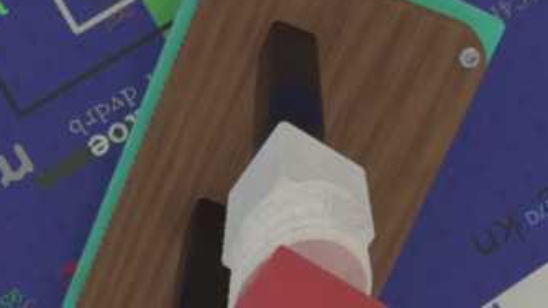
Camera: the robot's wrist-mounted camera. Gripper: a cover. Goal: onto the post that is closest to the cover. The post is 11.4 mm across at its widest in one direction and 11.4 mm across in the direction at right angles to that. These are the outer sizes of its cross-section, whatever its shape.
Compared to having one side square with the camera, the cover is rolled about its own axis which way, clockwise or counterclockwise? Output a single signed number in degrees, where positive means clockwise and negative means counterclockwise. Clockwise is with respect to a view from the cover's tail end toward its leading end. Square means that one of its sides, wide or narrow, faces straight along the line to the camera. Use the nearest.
35
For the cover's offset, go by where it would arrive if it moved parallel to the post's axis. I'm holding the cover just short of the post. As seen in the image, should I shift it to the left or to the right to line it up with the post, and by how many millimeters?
To the left, 1.3 mm
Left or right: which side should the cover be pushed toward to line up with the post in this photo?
left
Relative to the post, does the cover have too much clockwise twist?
Yes.
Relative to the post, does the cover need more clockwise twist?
No.
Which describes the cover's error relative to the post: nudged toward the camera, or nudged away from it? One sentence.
It's nudged away from the camera.
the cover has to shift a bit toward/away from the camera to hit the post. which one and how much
toward, 1.2 mm
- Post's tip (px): (288, 145)
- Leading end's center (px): (296, 183)
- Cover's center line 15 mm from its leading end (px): (297, 237)
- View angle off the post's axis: 30°
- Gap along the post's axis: 10.5 mm
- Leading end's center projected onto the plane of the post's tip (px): (295, 151)
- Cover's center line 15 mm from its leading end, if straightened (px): (297, 237)
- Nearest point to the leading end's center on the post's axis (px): (288, 177)
